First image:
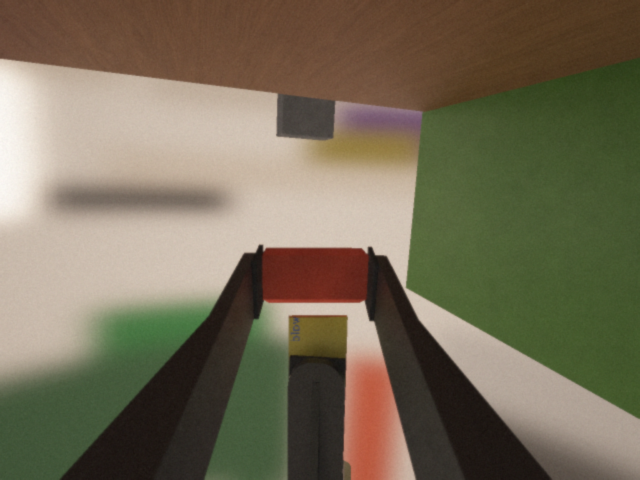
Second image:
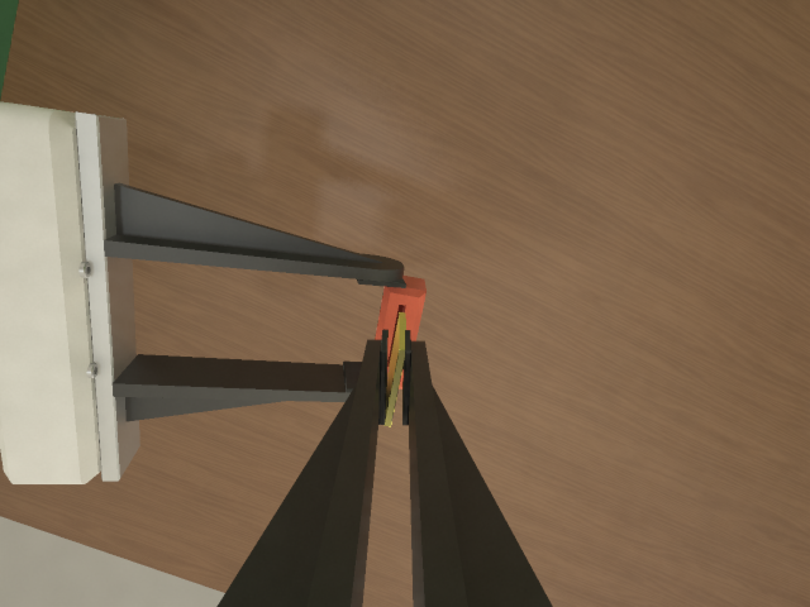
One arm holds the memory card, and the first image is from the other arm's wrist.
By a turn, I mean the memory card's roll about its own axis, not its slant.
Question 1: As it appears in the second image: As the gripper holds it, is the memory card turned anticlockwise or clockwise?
clockwise

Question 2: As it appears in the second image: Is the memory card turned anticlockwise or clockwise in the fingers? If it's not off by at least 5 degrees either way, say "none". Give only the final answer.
clockwise

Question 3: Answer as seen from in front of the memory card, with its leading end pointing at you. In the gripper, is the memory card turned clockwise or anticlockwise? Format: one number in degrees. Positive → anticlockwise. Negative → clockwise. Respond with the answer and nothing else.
9

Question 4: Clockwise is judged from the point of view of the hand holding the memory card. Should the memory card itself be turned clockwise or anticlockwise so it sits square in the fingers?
anticlockwise
